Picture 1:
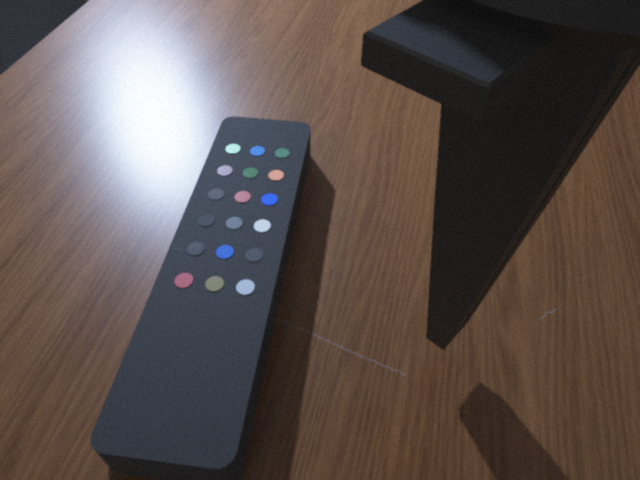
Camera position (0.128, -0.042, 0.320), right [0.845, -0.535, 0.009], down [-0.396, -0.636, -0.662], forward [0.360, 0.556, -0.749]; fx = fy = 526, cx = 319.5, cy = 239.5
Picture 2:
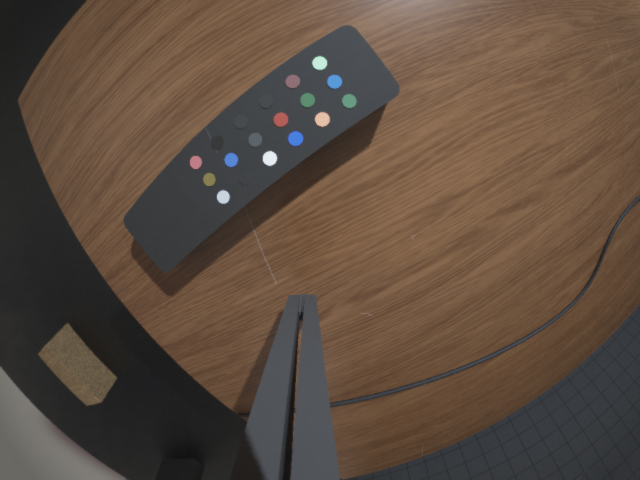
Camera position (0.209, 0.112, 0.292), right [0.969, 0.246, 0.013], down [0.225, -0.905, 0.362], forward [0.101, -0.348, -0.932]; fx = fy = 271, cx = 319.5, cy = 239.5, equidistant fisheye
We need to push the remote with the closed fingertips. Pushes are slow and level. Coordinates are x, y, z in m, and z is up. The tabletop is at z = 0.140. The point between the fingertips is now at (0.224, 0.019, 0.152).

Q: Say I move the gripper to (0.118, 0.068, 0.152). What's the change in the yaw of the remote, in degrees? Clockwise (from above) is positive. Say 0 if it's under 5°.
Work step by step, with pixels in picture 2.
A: The push goes from (302, 298) to (149, 187).
In picture 2, it goes mostly left.
The center of mass is at (241, 153).
The push's line passes below the center of mass.
Pushing left, below the center of mass, turns it clockwise.
Answer: 29

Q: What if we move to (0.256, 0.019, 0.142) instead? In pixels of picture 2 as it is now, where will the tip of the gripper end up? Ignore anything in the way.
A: (351, 299)

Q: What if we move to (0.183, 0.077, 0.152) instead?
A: (253, 192)

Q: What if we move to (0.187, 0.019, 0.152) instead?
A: (244, 285)

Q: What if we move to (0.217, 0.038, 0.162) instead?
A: (297, 279)

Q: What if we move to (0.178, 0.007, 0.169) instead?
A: (221, 312)
